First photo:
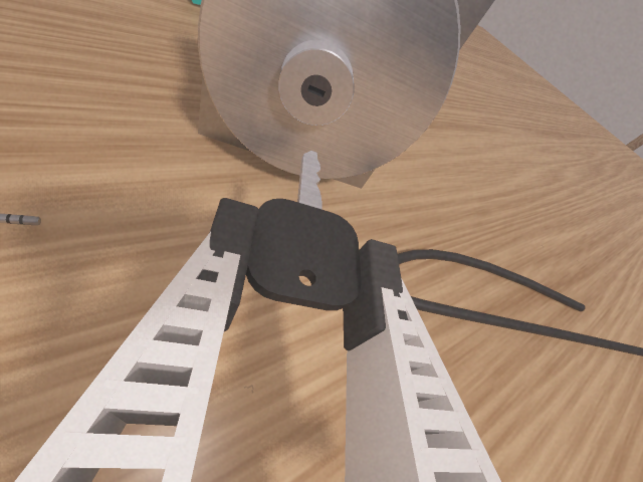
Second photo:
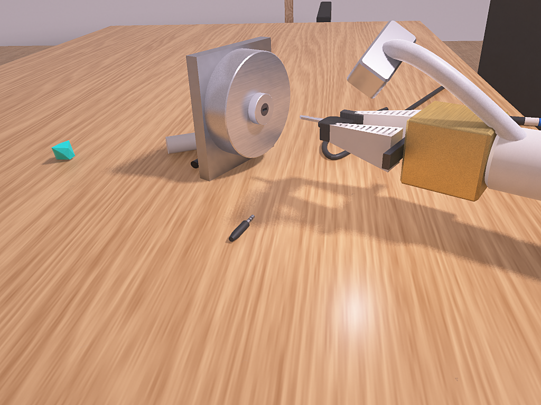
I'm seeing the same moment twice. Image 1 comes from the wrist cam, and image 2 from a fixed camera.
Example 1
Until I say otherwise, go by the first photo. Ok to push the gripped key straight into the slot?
Yes. It's lined up and straight, so push it straight in.
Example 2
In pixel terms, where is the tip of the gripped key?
[312, 154]
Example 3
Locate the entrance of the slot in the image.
[316, 91]
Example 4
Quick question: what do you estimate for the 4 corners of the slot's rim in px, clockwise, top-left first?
[309, 84], [325, 91], [323, 97], [307, 90]
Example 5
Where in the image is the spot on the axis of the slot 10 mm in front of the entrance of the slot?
[315, 103]
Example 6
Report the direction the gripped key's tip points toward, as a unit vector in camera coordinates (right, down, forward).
[0.02, -0.80, 0.60]
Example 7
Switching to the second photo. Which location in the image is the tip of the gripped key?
[300, 116]
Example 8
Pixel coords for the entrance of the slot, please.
[264, 109]
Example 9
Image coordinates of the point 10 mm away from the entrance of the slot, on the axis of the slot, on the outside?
[272, 111]
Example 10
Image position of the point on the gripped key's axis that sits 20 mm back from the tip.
[318, 120]
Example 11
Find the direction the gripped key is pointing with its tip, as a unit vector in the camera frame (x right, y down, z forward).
[-0.80, -0.26, 0.54]
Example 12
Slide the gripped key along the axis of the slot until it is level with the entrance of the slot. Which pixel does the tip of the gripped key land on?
[264, 109]
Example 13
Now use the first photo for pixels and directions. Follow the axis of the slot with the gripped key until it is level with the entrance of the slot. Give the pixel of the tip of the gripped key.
[316, 91]
